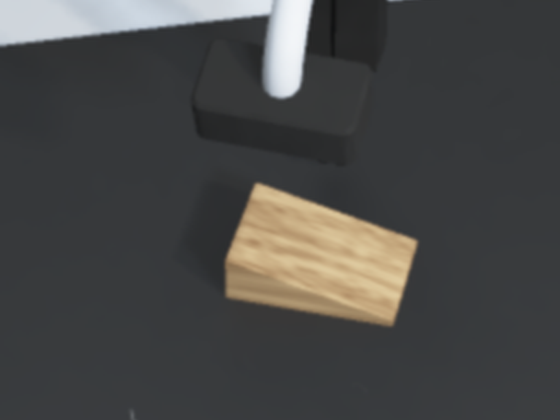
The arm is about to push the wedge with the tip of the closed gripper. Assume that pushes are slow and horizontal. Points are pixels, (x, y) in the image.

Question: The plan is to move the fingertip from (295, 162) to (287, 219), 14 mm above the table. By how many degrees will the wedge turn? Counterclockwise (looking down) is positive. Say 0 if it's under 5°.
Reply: 9

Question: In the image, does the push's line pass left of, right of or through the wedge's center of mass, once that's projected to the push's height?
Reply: Left of it

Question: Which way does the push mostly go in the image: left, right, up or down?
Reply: down
